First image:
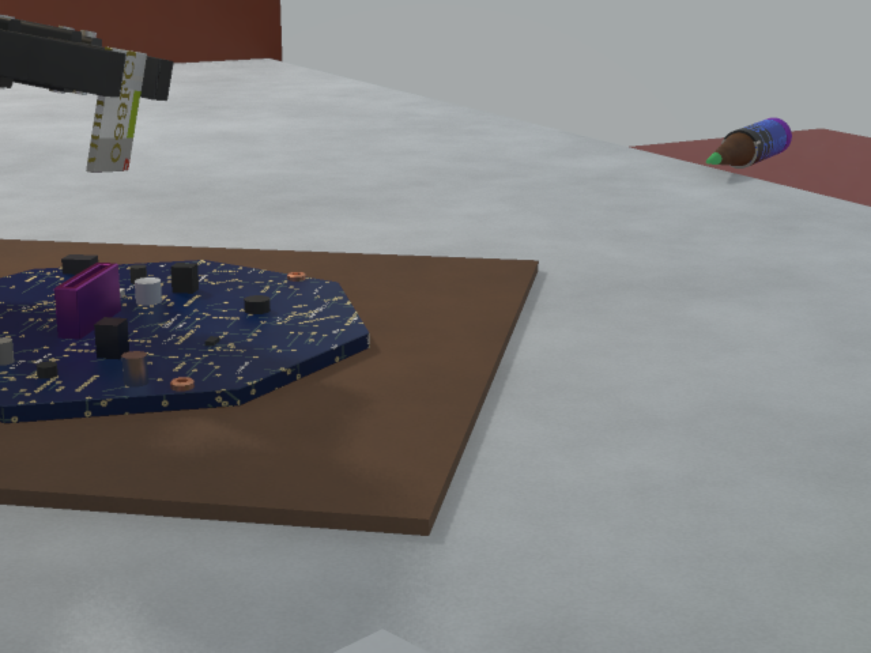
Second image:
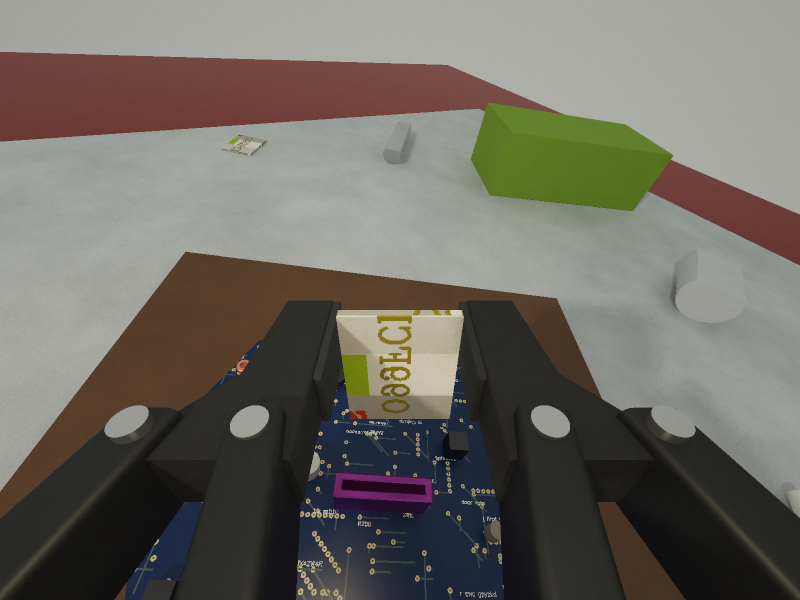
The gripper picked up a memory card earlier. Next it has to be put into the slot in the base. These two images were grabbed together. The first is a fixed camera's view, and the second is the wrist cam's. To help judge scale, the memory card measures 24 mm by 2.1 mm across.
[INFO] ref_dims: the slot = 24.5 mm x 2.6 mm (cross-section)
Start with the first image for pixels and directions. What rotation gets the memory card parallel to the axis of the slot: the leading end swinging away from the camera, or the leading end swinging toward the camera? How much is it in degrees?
4° away
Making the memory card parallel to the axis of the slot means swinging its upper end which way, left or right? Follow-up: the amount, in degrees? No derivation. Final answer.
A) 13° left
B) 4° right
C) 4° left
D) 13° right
A
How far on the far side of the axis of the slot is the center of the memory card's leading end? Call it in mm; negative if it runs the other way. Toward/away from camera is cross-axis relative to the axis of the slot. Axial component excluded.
-3.2
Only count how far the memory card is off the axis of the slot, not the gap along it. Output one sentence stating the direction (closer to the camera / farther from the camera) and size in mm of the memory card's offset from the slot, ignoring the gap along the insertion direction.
The memory card is 3.2 mm closer to the camera.
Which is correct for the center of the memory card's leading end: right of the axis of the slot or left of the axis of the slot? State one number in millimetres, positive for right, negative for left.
7.4
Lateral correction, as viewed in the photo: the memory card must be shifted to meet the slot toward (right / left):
Left
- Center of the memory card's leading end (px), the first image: [107, 171]
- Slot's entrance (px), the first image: [86, 274]
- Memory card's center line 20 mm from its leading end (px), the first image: [119, 96]
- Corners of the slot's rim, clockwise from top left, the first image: [63, 286], [100, 263], [109, 264], [72, 286]
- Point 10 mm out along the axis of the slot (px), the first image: [84, 239]
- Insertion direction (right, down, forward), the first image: [0.00, 0.96, 0.28]
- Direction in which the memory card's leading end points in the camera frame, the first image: [-0.19, 0.97, 0.16]
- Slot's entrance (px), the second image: [384, 486]
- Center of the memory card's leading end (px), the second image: [399, 415]
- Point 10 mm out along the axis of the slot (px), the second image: [388, 475]
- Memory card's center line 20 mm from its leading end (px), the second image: [399, 357]
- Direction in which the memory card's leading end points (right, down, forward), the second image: [0.00, 0.81, 0.58]
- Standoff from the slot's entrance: 28.7 mm
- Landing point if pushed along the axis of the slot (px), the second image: [385, 457]
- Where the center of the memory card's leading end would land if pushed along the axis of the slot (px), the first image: [115, 276]
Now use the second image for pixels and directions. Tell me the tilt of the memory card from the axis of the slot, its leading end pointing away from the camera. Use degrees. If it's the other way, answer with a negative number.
-6
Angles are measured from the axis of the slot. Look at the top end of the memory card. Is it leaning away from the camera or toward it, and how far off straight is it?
Away from the camera, 6 degrees
